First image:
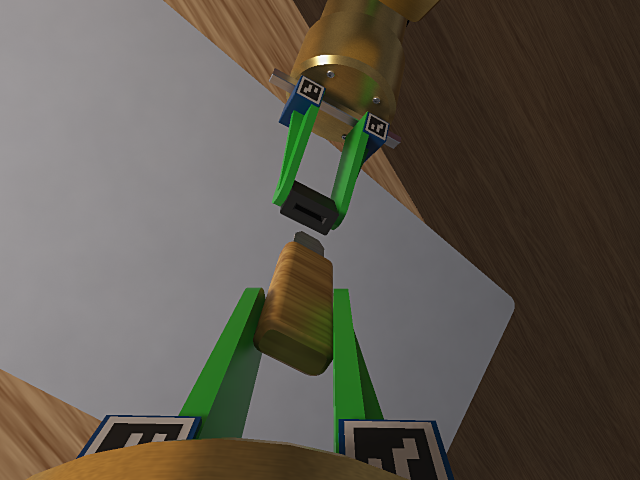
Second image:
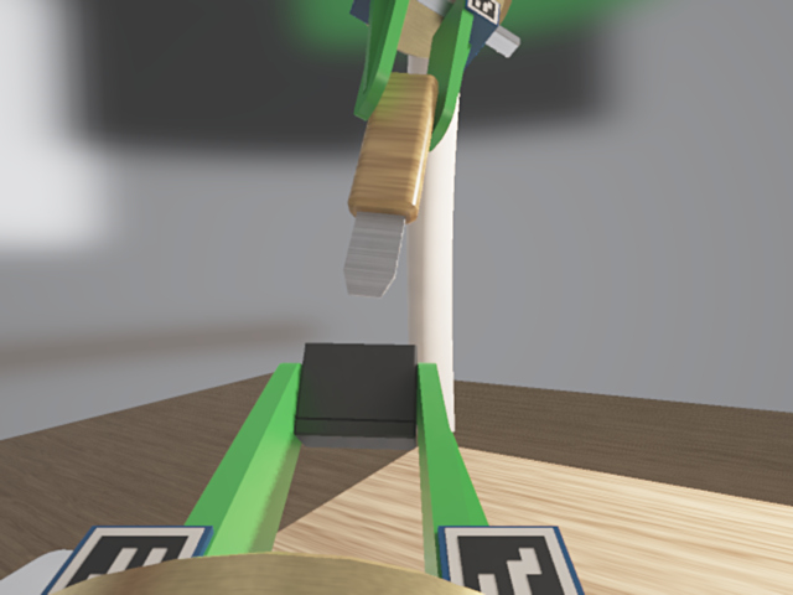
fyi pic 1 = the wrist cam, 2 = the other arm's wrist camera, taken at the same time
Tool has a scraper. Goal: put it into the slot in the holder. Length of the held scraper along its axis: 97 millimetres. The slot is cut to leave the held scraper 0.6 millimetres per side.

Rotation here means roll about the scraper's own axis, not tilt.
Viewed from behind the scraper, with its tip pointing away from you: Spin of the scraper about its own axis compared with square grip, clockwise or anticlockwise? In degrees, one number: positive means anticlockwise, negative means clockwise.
-30
